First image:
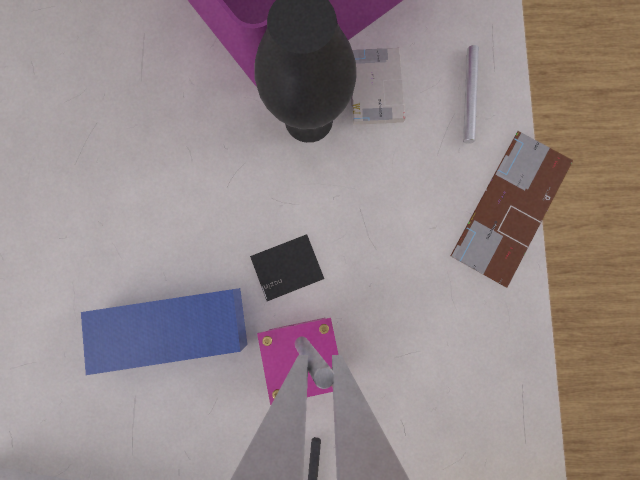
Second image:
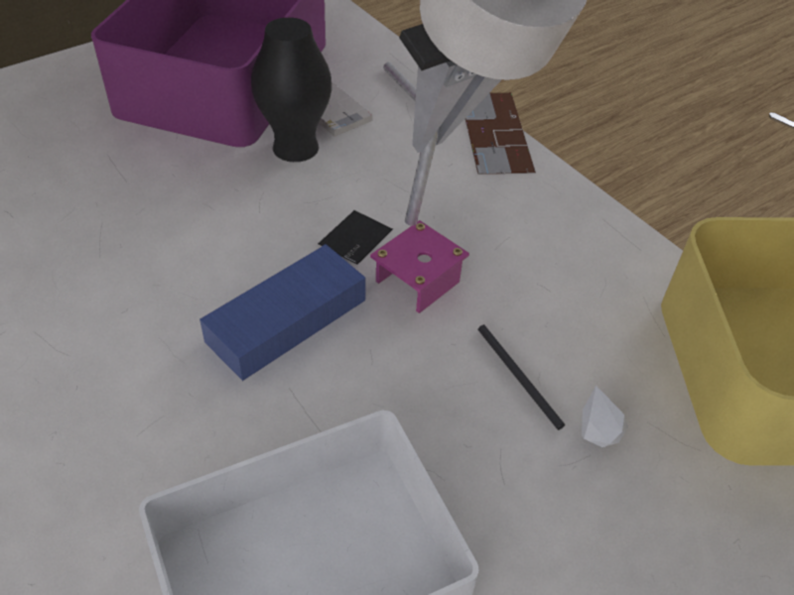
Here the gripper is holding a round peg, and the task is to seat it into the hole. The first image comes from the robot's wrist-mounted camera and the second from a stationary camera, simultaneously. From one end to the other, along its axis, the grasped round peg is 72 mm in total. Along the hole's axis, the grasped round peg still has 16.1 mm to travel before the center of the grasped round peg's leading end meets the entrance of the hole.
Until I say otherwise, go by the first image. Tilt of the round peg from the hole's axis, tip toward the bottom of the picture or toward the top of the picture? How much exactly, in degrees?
0 degrees
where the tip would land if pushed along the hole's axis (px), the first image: (302, 338)
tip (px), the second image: (410, 222)
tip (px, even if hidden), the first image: (301, 343)
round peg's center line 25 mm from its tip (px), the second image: (418, 189)
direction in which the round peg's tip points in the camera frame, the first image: [-0.17, 0.11, 0.98]
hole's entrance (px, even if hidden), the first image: (302, 367)
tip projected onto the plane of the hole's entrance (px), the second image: (409, 240)
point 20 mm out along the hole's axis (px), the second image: (426, 233)
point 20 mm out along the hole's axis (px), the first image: (300, 376)
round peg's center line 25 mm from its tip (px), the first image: (307, 352)
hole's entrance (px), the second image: (424, 256)
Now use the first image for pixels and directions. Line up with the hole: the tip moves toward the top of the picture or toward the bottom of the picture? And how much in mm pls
down, 17.2 mm
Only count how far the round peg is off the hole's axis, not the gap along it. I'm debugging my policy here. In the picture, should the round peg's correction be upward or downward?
Downward
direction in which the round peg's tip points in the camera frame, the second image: [-0.17, 0.73, 0.66]
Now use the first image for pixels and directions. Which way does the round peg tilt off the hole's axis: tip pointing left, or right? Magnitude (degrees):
left, 10 degrees
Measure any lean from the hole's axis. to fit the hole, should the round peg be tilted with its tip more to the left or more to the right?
right
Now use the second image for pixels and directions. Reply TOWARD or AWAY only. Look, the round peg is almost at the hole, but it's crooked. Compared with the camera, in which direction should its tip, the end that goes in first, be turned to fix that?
AWAY
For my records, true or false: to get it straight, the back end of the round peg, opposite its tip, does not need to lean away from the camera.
True
